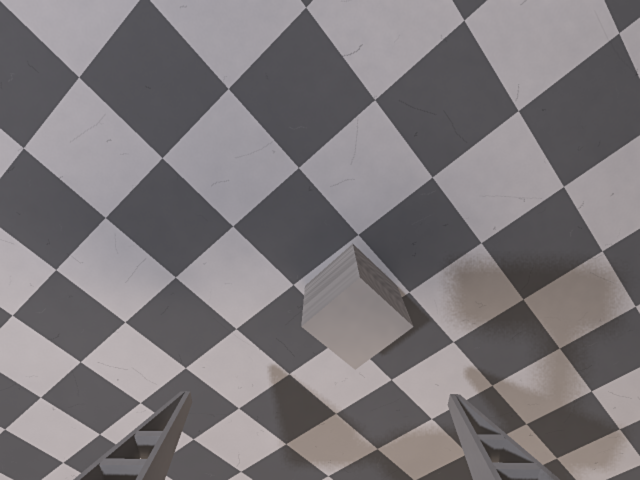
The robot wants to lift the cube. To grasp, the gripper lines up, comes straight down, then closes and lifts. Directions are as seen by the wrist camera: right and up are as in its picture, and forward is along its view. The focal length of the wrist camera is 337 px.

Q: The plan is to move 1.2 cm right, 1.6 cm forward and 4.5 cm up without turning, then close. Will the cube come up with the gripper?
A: No

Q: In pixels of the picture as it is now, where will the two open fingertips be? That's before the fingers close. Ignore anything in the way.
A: [238, 263] and [464, 265]

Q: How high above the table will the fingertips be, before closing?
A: 1.1 cm

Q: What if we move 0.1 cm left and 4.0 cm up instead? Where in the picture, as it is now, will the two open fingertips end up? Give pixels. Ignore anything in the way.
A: [189, 280] and [447, 282]

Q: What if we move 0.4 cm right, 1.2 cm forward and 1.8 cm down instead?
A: [214, 428] and [448, 430]
